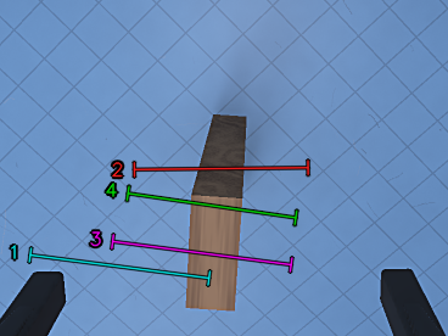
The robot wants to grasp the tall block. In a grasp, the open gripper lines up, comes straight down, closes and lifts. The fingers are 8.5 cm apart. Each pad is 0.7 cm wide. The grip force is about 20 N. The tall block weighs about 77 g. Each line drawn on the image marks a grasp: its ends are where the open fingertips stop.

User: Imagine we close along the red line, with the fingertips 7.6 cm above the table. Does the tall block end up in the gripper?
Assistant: Yes
